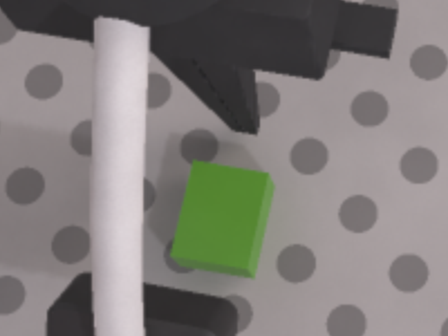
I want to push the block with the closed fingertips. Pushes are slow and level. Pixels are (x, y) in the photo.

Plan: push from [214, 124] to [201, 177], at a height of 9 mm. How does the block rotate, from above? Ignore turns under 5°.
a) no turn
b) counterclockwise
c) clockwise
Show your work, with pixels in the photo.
In the photo, it goes mostly down.
The center of mass is at [224, 219].
The push's line passes left of the center of mass.
Pushing down, left of the center of mass, turns it counterclockwise.
Answer: b
